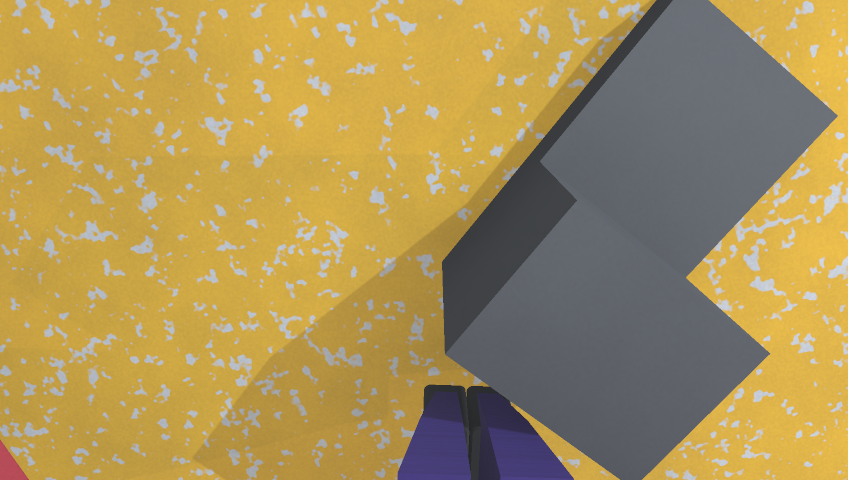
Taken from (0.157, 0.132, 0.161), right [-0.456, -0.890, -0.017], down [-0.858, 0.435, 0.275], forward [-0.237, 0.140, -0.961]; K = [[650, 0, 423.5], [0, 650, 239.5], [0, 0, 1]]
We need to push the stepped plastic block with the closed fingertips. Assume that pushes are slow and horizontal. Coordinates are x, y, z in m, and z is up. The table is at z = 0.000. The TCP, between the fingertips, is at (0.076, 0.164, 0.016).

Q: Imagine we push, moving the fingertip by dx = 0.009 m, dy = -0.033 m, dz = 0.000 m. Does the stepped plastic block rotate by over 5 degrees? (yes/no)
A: yes

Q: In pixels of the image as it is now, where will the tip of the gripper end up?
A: (574, 328)

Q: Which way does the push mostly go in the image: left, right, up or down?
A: right

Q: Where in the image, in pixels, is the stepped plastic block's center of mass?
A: (601, 255)

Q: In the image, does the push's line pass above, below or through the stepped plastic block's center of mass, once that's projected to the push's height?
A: Below it

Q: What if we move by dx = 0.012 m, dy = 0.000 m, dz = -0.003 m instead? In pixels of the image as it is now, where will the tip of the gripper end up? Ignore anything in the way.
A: (442, 367)
